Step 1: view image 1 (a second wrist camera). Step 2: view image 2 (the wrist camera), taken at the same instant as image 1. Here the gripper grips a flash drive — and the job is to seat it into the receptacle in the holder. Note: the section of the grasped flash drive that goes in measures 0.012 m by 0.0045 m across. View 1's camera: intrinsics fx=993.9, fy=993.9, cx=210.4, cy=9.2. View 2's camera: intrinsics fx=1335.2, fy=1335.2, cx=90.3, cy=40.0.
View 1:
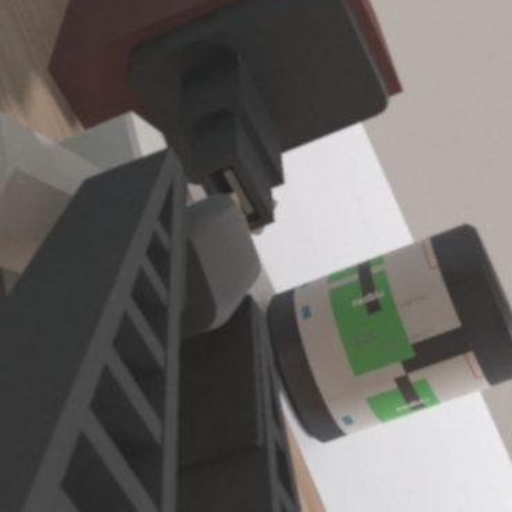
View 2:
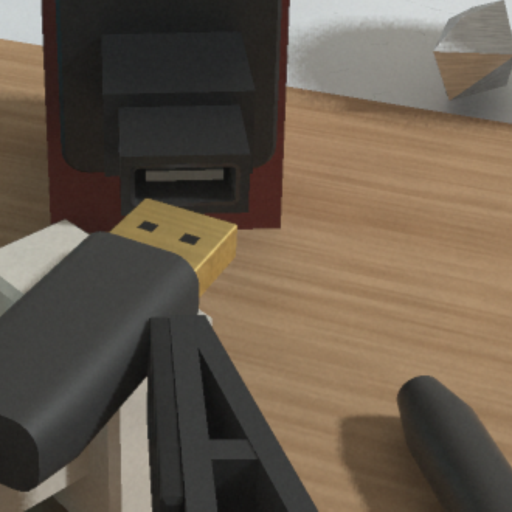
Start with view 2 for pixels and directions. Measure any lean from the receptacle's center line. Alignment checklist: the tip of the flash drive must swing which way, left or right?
left
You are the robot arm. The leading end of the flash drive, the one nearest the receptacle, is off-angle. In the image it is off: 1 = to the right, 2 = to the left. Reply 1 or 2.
1
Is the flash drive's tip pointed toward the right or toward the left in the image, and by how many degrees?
Toward the right, 29.9°
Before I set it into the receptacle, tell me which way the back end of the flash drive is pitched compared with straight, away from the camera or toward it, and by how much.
Toward the camera by 5.3°
